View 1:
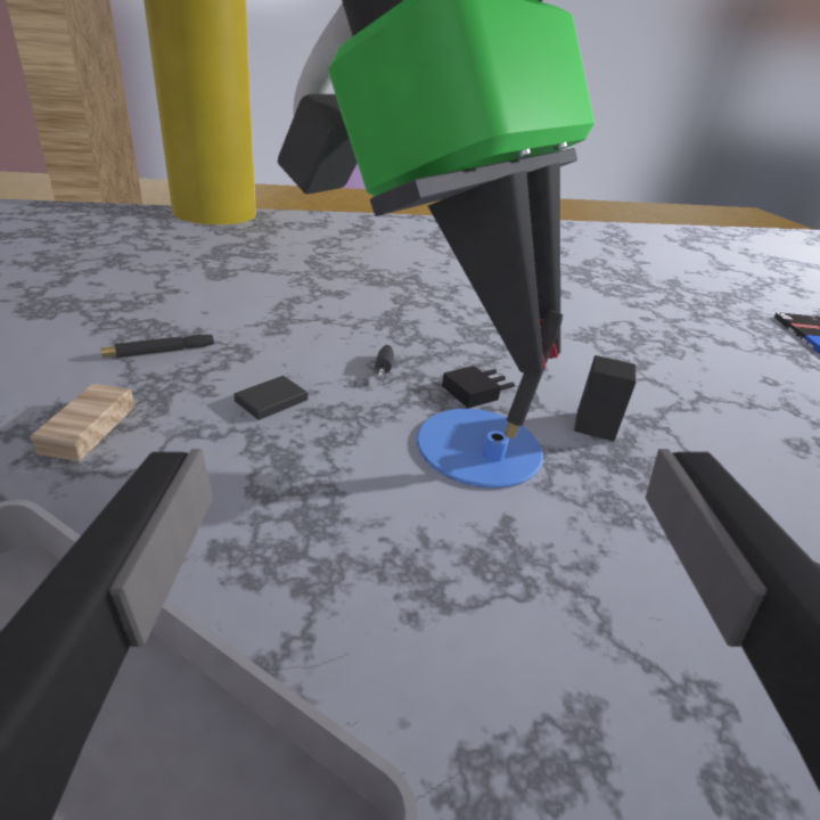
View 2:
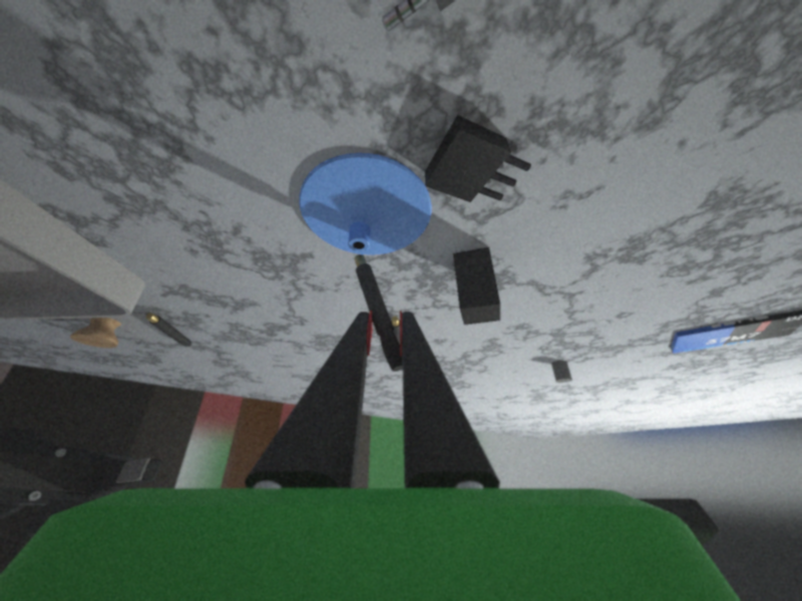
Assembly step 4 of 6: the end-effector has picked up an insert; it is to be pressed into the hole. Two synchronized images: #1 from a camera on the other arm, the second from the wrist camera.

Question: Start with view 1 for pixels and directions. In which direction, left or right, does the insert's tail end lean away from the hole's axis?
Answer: Right
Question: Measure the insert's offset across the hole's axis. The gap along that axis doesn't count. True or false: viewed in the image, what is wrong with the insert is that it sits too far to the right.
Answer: True
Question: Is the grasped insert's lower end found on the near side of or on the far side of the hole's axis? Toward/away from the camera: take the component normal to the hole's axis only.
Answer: Near side
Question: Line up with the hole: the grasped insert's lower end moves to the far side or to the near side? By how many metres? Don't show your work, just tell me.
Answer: Far side, 0.0020 m
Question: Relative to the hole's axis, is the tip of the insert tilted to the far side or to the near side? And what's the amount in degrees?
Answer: Near side, 18°
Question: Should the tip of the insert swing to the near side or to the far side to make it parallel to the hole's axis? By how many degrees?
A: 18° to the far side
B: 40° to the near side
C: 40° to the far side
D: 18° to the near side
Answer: A
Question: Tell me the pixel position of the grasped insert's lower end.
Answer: (509, 436)
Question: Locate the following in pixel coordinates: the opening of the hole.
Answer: (497, 437)
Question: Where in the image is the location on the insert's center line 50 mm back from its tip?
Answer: (548, 331)
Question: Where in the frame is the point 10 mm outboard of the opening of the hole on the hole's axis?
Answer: (501, 419)
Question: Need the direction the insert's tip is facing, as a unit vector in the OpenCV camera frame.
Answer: [-0.29, 0.91, 0.29]
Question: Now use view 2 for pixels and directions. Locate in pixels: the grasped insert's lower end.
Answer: (359, 257)
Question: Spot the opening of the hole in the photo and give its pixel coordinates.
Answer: (358, 245)
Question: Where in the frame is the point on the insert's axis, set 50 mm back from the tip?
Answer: (391, 349)
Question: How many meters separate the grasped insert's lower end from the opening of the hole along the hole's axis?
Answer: 0.0032 m
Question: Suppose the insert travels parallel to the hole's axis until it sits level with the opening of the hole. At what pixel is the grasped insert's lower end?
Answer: (359, 252)
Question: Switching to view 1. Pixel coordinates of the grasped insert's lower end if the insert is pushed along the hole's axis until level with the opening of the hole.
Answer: (507, 441)
